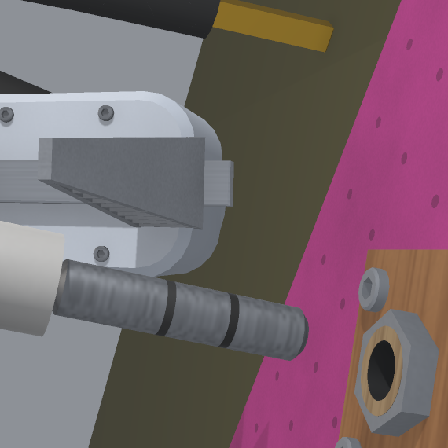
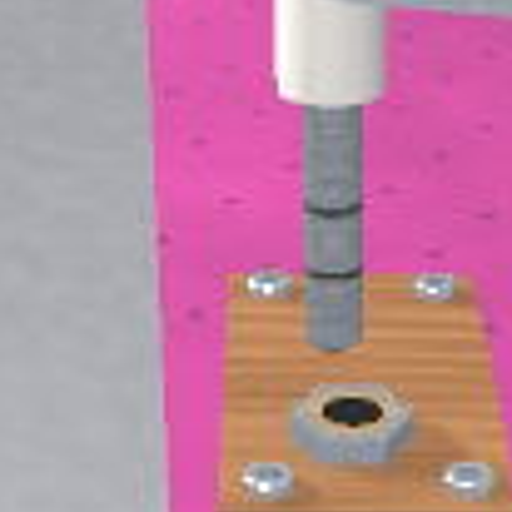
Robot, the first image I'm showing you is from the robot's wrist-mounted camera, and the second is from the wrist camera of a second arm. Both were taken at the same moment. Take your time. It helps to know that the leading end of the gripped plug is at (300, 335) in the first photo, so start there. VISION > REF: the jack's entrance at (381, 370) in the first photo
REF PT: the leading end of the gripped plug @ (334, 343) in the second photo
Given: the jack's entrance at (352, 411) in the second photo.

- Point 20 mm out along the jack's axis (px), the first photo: (218, 344)
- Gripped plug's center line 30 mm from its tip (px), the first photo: (52, 285)
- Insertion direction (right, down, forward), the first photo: [0.97, 0.18, 0.17]
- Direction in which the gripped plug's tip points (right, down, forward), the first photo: [0.96, 0.22, 0.20]
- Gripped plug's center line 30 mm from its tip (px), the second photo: (332, 89)
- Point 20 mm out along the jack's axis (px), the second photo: (357, 255)
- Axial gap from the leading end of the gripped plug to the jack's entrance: 10 mm
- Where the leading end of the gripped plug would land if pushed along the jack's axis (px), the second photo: (331, 419)
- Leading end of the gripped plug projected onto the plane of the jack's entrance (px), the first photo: (377, 348)
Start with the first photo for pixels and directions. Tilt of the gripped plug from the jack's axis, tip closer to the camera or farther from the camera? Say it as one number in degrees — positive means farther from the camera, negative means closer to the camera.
2.2
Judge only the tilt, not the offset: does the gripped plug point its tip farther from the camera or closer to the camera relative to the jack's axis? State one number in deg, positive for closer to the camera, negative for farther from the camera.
-2.2
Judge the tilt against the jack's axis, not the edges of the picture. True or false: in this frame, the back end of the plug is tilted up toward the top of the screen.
True
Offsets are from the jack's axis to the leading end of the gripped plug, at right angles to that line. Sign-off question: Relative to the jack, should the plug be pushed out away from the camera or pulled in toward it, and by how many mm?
In toward the camera, 2 mm
